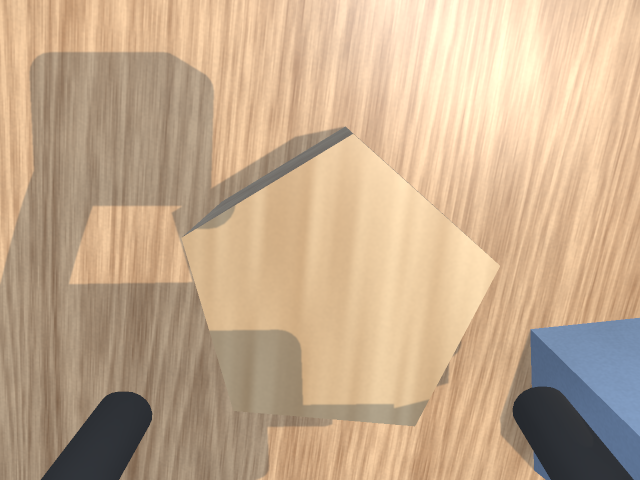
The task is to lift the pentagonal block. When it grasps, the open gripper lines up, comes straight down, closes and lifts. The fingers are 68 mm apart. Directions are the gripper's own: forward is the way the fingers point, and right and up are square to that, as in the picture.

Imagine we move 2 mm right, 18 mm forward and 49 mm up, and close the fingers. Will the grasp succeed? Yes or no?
No

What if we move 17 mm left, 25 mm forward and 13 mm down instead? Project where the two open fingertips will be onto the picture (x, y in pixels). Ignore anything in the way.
(123, 401) and (402, 397)

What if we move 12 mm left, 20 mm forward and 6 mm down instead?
(134, 387) and (428, 383)

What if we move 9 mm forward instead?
(167, 386) and (495, 382)

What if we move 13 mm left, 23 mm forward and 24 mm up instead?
(117, 257) and (422, 252)

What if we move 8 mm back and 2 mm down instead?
(141, 446) and (524, 442)
